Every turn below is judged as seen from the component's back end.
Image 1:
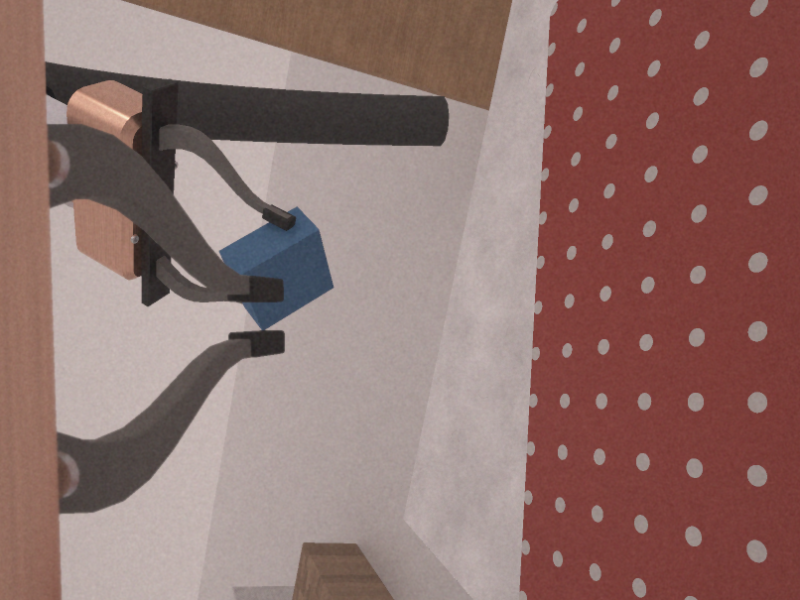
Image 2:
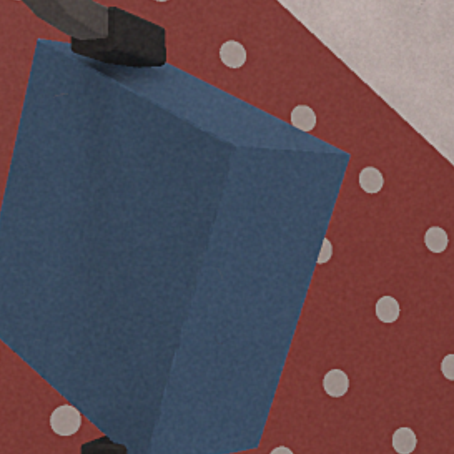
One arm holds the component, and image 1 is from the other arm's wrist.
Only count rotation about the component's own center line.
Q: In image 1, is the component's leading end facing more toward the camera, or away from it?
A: Toward
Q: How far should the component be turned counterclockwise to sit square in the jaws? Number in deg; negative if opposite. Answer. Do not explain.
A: 24.4
